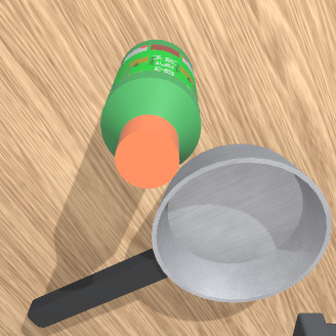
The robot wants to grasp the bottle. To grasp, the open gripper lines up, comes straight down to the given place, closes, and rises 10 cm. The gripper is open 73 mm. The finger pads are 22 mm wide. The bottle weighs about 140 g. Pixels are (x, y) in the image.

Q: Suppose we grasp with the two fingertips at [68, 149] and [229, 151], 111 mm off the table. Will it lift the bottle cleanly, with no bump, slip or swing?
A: Yes.
